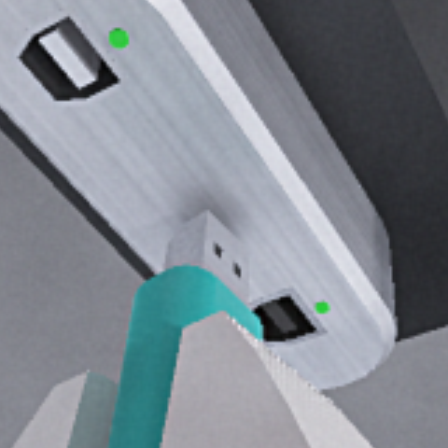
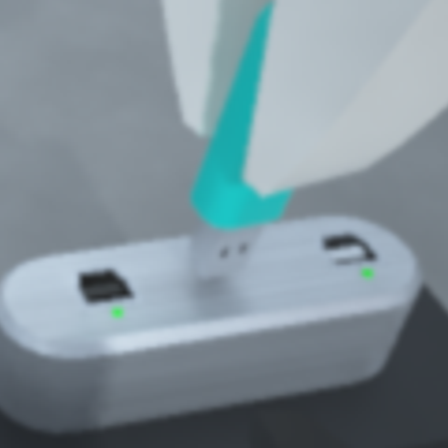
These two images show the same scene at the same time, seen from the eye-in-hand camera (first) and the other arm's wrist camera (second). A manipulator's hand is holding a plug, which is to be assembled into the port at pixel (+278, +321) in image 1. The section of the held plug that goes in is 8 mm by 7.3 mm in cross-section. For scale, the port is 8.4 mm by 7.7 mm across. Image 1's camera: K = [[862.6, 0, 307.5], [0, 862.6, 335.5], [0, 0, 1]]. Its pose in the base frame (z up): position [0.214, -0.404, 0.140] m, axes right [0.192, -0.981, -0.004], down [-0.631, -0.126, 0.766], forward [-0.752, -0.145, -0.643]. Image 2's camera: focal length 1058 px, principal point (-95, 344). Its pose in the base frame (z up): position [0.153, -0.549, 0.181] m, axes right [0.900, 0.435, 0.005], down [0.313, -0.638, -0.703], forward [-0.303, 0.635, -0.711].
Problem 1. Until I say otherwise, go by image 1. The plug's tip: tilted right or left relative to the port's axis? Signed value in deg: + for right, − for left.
-1
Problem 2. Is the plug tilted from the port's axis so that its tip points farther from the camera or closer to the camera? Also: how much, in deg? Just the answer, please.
5° farther
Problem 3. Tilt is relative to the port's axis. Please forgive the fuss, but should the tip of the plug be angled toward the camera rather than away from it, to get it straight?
Yes
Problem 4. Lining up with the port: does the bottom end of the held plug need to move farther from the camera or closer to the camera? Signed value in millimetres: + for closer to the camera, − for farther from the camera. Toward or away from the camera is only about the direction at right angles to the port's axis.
-15.9
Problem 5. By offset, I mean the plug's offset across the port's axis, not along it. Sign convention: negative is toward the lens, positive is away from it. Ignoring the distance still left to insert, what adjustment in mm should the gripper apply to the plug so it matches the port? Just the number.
15.9
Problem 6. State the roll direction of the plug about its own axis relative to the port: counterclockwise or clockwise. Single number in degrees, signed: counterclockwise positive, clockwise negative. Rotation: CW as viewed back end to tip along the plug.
7
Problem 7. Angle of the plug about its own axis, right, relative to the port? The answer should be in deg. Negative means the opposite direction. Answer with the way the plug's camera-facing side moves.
-7
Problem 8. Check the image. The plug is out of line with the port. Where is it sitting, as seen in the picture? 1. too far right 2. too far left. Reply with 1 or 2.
2
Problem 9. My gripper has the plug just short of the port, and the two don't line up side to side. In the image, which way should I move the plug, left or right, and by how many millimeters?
Right, 10.0 mm
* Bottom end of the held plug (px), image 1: (205, 244)
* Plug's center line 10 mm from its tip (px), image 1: (200, 300)
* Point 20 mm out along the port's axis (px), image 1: (274, 444)
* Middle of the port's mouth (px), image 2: (103, 286)
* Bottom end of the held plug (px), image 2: (211, 260)
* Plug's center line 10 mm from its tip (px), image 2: (230, 216)
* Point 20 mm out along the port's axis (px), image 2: (121, 189)
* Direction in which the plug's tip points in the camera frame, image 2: [-0.09, 0.66, 0.74]
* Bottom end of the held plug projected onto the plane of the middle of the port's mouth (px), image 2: (208, 271)
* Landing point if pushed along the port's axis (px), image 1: (207, 230)
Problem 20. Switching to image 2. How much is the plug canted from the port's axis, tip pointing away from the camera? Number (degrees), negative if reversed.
1
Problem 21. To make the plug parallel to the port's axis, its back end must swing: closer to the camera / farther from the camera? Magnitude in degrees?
1° farther
